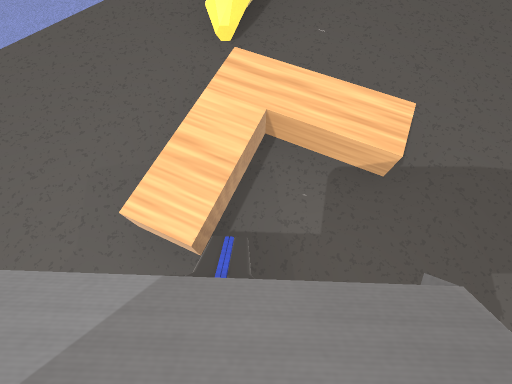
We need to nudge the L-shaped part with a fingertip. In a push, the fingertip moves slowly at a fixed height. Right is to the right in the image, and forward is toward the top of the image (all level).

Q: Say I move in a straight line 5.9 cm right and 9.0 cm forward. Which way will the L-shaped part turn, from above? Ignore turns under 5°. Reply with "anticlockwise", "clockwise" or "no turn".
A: anticlockwise

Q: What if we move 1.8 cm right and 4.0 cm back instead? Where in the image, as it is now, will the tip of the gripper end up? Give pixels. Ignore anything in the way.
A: (282, 382)

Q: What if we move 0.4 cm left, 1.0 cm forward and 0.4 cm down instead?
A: (220, 225)

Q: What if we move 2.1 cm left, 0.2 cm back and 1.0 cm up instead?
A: (161, 249)
